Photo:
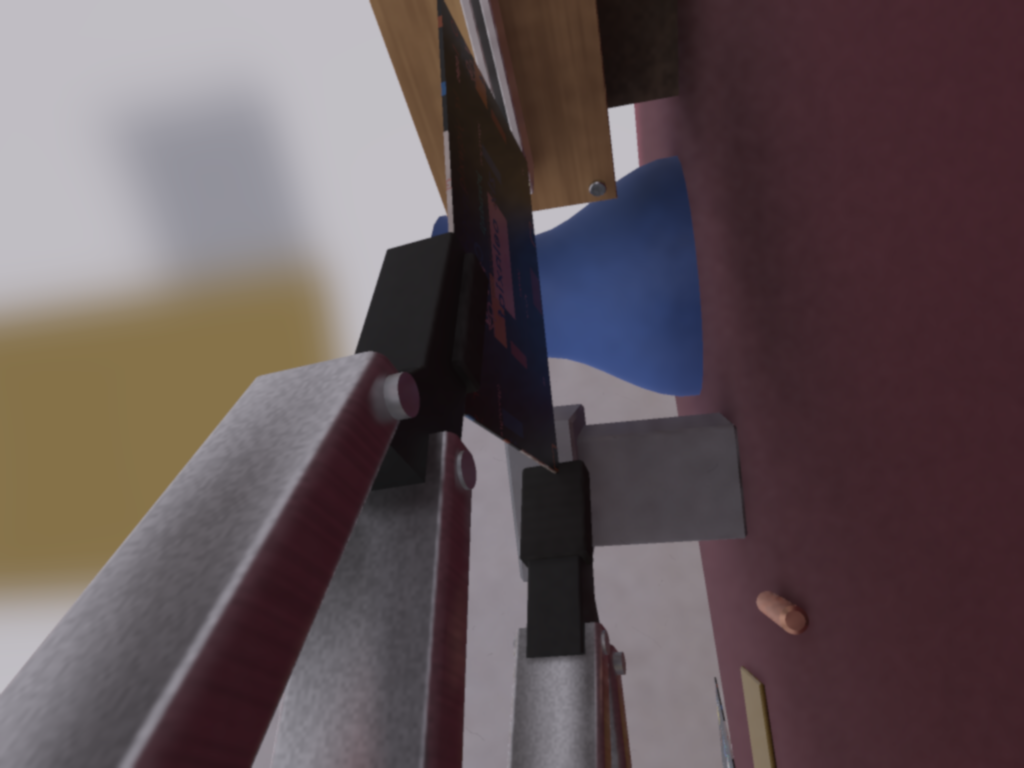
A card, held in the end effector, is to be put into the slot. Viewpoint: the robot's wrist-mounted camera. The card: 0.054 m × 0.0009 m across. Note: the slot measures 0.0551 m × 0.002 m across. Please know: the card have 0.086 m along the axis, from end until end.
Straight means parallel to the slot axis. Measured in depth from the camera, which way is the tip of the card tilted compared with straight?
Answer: Toward the camera
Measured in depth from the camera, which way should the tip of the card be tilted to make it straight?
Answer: Away from the camera
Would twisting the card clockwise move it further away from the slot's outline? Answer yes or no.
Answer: No
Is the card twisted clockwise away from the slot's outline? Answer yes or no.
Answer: No
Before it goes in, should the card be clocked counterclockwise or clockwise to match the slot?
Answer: clockwise
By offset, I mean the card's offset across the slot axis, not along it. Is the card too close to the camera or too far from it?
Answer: Too close
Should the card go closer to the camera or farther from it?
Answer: Farther
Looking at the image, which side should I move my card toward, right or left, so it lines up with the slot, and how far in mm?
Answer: Right, 2 mm
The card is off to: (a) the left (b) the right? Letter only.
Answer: a
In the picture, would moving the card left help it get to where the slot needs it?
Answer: No
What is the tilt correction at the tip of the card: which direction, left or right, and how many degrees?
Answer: Right, 8.4°
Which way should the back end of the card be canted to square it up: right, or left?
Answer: It should be canted left.
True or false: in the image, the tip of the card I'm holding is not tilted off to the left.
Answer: False
